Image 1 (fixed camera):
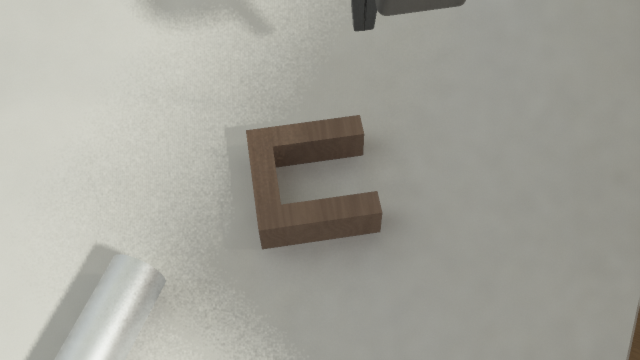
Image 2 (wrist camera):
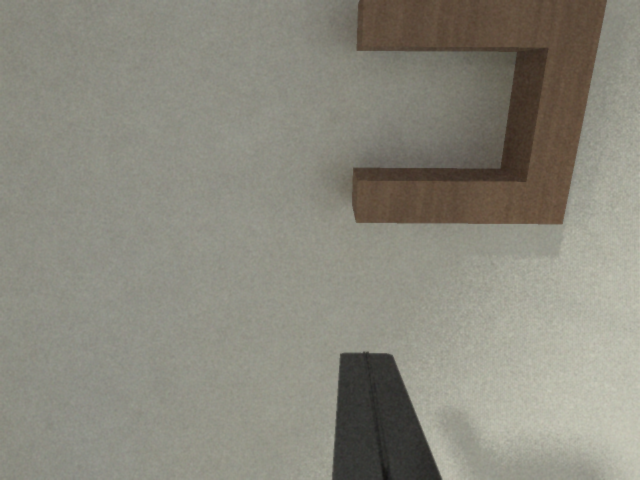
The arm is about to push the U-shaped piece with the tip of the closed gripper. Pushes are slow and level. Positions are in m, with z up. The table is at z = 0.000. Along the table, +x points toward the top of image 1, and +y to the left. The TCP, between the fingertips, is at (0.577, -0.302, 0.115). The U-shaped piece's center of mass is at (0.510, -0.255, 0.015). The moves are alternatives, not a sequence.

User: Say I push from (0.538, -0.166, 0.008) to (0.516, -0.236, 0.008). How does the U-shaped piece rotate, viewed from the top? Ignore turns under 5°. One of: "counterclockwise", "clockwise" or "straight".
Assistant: straight

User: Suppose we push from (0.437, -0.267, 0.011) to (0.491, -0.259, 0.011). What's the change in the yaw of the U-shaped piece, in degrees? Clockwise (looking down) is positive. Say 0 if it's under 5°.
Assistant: 0

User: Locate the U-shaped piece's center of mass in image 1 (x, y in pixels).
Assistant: (301, 181)

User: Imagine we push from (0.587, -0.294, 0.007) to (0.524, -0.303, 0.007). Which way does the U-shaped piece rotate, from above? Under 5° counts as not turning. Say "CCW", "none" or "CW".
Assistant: CW

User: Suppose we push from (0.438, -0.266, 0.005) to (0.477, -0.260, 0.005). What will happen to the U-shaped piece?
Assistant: It slides along with almost no turn.

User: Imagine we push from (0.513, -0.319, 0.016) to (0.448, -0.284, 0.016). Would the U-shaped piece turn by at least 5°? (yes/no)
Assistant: yes

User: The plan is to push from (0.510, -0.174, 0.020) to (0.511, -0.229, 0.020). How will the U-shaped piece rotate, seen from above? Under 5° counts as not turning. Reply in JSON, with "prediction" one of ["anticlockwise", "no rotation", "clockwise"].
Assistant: {"prediction": "no rotation"}

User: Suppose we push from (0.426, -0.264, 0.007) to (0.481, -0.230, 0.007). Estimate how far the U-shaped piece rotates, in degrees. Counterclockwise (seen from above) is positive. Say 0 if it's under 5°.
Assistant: -13

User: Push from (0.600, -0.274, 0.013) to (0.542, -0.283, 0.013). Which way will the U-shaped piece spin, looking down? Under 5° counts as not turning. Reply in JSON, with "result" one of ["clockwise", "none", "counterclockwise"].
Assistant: {"result": "clockwise"}

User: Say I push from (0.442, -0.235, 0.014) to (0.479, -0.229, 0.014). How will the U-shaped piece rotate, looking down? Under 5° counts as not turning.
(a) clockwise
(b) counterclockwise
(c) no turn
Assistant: a

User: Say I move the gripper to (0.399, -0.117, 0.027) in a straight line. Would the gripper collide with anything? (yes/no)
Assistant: yes
